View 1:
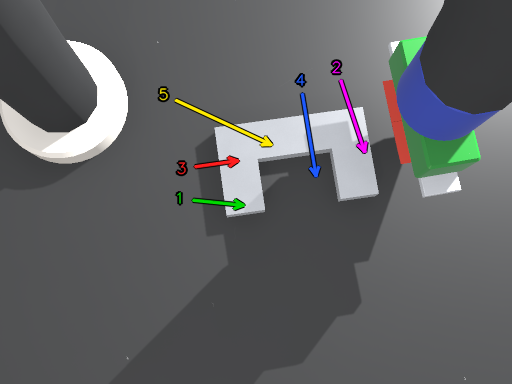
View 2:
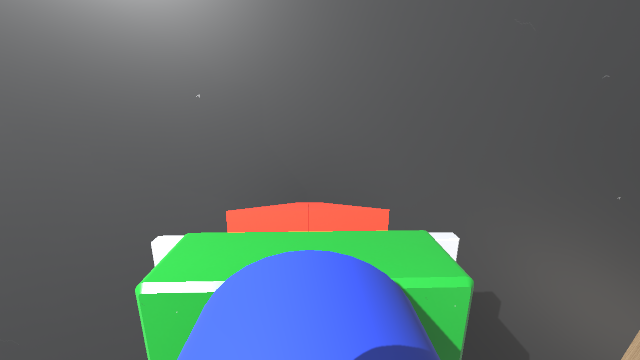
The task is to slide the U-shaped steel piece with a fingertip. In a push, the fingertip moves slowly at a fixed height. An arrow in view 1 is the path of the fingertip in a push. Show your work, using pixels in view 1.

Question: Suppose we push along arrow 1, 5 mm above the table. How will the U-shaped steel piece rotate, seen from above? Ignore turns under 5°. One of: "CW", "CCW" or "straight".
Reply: Center of mass: (294, 154)
Path: (193, 200) to (242, 205)
Looking along the push, its line passes 41 mm right of the center of mass.
Pushing on the right turns it counterclockwise.
Answer: CCW
